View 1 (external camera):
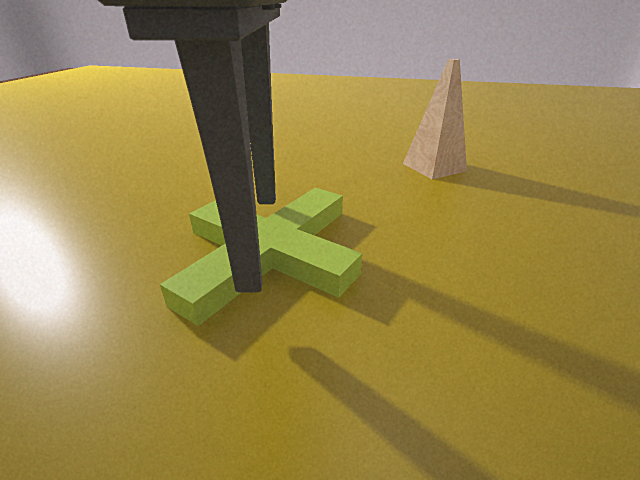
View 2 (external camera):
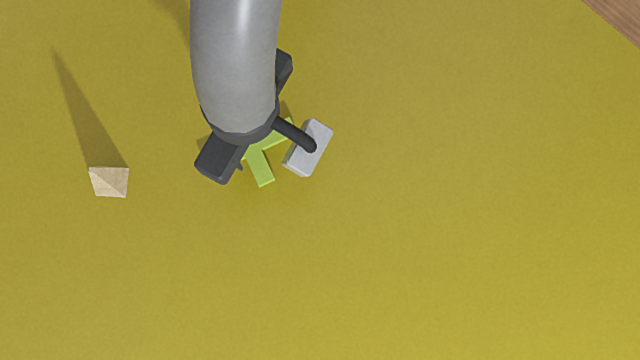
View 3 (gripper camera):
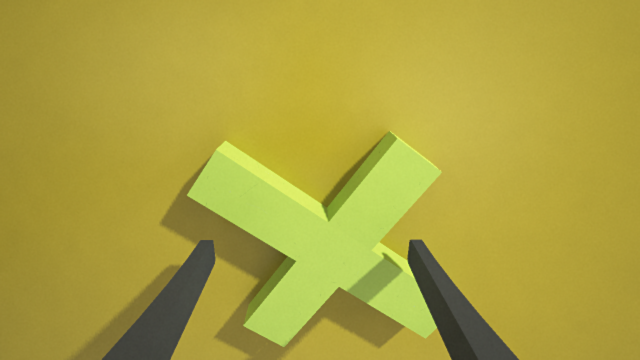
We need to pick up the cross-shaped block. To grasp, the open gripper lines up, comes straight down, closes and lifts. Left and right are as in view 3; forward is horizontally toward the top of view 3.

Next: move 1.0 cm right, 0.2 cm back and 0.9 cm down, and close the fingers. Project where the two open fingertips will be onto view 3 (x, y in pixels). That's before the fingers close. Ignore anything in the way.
(246, 240) and (426, 240)

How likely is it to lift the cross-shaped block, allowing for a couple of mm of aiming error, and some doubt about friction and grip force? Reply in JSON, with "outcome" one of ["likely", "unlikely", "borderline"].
{"outcome": "likely"}

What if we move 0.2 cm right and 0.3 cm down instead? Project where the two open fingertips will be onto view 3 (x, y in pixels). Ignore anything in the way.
(222, 245) and (412, 245)

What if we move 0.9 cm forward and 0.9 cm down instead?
(218, 217) and (404, 217)
